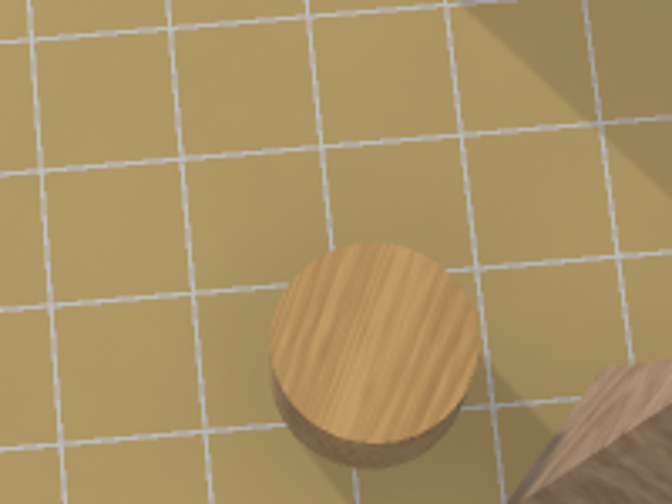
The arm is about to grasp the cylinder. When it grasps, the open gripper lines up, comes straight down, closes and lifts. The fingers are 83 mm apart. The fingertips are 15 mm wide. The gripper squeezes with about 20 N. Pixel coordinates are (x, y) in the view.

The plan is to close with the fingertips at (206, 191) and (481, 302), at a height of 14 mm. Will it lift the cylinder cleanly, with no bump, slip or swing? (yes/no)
no
